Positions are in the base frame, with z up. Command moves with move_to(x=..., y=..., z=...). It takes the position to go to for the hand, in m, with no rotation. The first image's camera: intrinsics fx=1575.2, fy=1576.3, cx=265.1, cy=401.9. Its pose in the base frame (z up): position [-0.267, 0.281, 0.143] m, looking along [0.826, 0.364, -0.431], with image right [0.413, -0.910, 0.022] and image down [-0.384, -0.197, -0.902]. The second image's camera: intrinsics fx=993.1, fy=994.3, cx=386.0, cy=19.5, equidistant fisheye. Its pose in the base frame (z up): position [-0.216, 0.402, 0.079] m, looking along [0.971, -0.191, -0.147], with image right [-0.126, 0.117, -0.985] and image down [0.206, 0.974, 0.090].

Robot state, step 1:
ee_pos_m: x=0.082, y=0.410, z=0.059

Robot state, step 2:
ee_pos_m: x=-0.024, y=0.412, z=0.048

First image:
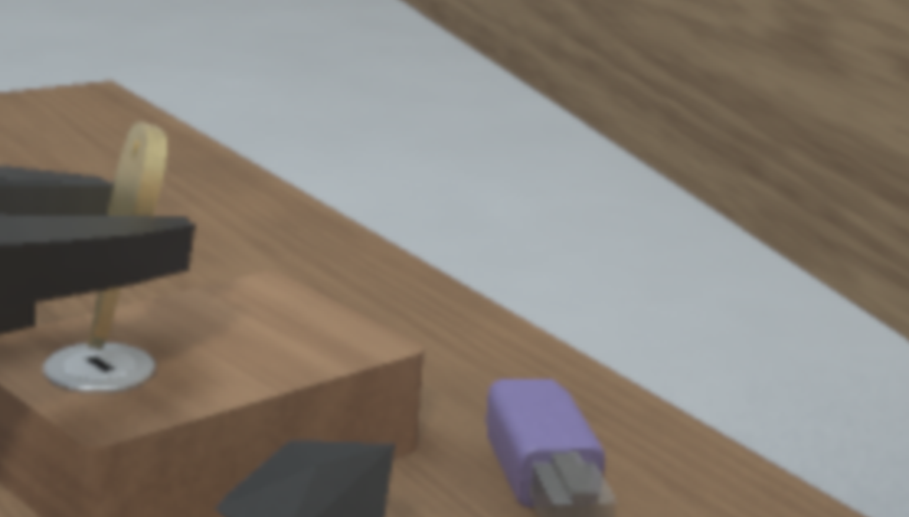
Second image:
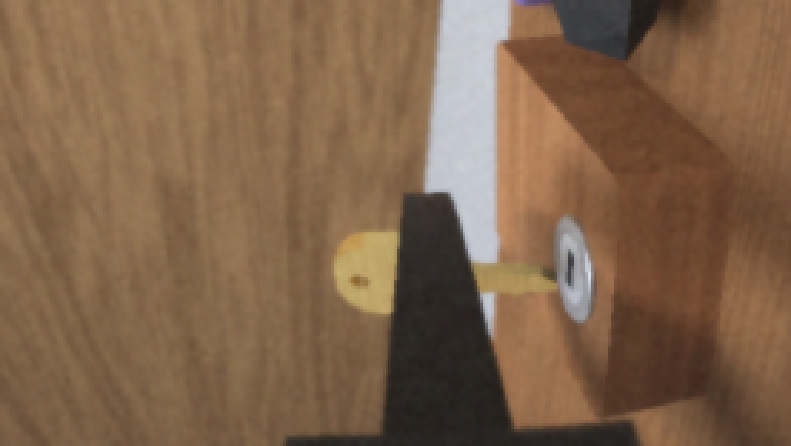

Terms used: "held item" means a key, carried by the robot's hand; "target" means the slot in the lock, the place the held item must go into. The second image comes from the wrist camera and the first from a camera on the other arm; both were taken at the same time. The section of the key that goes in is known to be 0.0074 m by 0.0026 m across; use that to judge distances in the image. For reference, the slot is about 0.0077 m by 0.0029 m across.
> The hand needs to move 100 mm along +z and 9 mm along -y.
move_to(x=-0.024, y=0.403, z=0.148)
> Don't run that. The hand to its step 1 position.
move_to(x=0.082, y=0.410, z=0.059)
